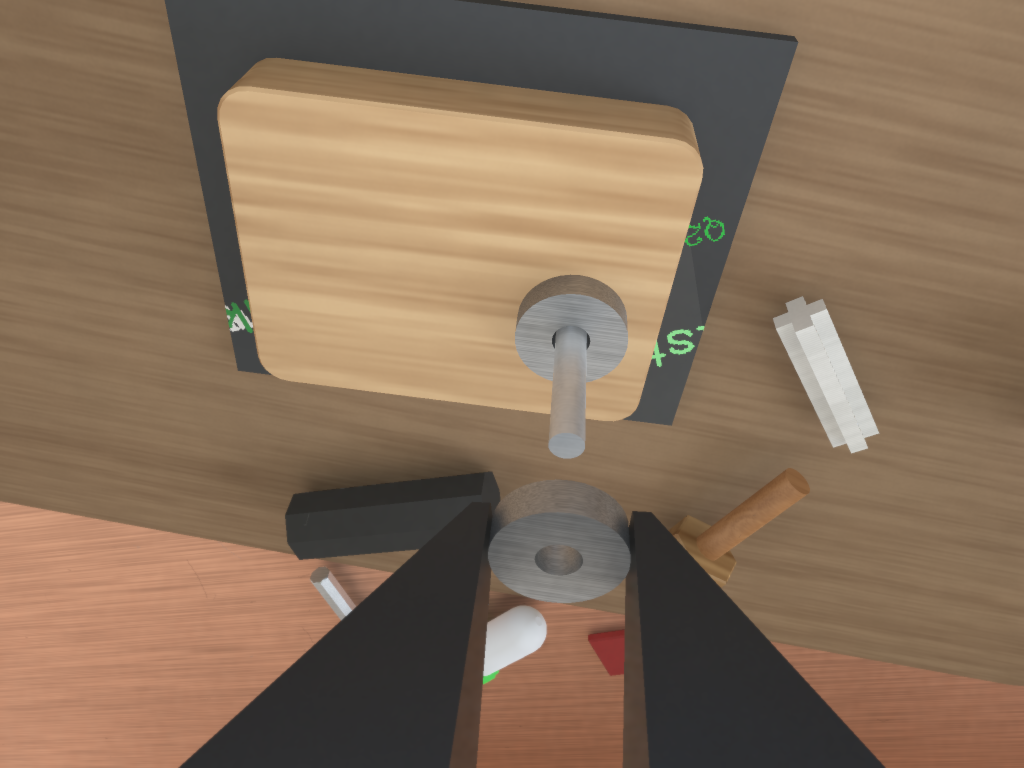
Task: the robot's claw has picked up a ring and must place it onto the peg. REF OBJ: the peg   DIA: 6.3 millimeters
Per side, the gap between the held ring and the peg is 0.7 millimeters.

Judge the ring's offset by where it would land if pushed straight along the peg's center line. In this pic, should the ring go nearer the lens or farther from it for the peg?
Nearer

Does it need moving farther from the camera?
No.

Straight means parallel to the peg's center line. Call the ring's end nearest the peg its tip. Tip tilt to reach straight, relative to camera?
2° toward the camera.
